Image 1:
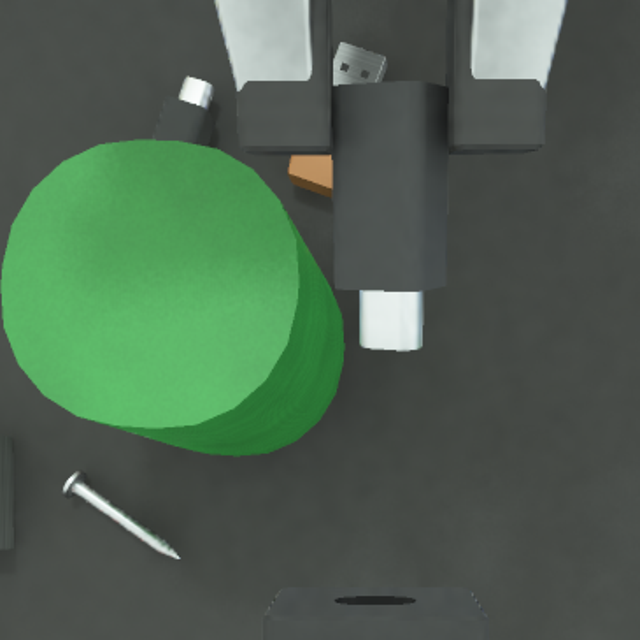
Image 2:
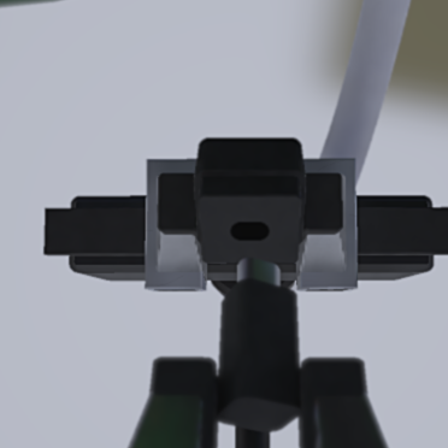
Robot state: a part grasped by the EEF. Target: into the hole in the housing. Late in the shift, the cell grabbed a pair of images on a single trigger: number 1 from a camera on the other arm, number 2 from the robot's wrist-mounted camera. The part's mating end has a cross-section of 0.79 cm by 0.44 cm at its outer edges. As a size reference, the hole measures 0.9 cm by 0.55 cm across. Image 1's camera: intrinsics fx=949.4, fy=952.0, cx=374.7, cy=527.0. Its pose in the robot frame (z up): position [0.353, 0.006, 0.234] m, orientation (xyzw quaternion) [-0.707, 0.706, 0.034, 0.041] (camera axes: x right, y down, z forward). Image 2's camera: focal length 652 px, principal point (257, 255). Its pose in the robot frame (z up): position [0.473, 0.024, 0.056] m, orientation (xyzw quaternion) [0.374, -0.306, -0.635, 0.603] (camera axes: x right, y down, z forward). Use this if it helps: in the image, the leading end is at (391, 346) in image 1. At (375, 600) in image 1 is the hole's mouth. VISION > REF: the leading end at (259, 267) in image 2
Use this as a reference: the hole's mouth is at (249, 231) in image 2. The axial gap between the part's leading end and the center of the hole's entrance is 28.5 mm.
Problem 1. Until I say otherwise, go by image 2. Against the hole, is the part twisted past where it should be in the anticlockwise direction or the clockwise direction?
clockwise
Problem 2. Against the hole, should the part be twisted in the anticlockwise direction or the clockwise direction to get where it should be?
anticlockwise
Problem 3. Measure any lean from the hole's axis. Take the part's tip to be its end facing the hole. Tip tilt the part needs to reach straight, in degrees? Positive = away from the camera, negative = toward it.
+14°
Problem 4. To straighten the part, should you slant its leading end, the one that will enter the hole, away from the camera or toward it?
away
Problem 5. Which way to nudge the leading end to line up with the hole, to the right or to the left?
Left
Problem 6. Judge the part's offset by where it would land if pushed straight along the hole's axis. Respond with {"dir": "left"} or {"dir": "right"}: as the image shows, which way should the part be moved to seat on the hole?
{"dir": "left"}
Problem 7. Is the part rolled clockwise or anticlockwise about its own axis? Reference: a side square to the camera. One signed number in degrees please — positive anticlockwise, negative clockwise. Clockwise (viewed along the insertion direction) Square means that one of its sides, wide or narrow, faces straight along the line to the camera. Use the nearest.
-26
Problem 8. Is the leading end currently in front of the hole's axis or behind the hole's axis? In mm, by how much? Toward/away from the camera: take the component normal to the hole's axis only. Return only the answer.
12.8 mm in front
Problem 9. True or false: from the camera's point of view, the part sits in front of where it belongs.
True
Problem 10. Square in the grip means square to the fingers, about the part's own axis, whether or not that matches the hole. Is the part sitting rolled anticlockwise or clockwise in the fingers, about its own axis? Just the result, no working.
Clockwise
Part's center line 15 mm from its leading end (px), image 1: (390, 214)
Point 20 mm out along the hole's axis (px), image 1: (375, 415)
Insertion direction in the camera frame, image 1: [0.00, 1.00, 0.09]
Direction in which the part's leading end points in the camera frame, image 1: [0.01, 0.94, 0.33]
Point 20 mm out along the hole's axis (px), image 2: (249, 289)
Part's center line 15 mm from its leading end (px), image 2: (258, 340)
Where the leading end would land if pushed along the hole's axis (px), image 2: (258, 182)
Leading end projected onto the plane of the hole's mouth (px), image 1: (390, 583)
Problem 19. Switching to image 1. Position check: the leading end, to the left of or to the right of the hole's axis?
Right
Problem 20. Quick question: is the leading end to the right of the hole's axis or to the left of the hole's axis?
Right
